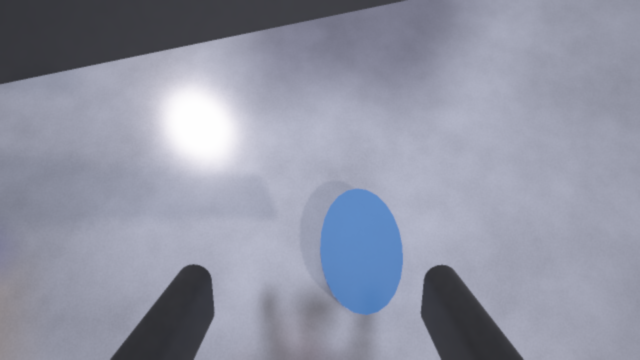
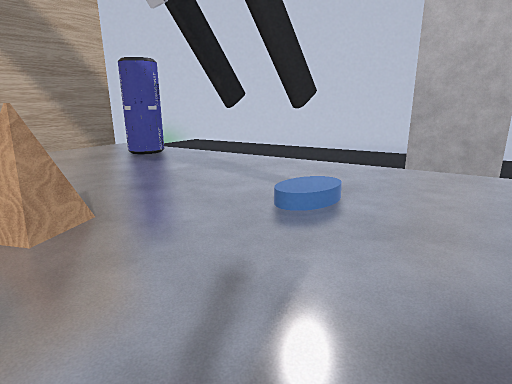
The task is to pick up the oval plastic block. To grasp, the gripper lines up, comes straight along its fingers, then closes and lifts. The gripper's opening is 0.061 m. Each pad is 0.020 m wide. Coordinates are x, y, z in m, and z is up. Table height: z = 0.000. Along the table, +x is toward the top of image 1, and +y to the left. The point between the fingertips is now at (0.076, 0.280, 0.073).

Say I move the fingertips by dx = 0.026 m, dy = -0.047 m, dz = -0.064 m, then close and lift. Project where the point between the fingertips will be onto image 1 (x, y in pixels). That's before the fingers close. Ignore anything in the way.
(409, 242)

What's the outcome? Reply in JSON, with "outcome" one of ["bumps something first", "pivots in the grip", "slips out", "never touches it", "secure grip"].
{"outcome": "bumps something first"}
